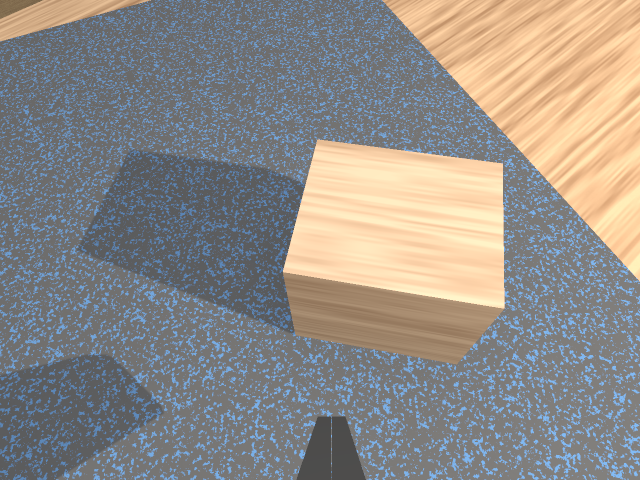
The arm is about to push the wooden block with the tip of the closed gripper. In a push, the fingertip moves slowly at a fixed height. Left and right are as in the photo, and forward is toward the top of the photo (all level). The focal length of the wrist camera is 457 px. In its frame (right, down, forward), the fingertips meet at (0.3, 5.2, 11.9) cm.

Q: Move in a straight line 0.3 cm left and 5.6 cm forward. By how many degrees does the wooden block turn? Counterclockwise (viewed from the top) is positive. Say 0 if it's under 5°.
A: -21

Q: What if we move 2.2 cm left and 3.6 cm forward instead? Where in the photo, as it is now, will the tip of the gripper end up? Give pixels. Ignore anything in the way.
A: (258, 309)
